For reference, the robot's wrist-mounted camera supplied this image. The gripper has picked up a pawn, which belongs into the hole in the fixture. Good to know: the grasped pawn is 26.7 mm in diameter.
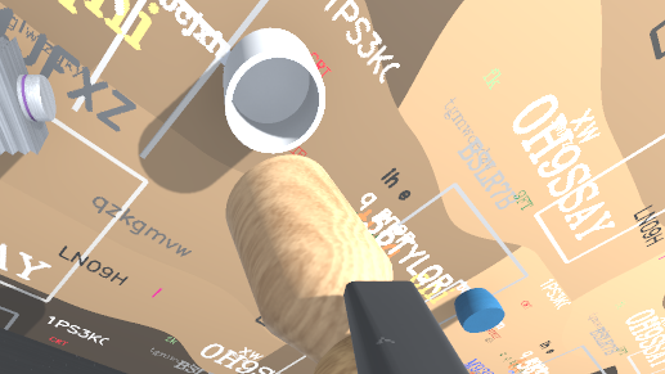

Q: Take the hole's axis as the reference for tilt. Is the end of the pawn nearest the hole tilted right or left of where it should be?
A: left
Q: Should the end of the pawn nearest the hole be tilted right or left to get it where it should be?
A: right
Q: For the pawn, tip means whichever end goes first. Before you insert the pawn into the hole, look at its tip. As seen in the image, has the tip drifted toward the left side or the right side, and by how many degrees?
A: The left side, 10 degrees
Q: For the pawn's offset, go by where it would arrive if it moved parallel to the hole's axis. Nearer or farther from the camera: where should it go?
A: nearer
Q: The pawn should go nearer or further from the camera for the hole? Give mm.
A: Nearer, 2.0 mm.
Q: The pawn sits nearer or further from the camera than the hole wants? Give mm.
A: Further, 2.0 mm.
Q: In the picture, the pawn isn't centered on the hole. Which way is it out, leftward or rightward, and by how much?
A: Leftward, 5.1 mm
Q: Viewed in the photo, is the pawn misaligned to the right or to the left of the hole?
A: Left
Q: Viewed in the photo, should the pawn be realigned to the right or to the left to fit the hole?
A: Right
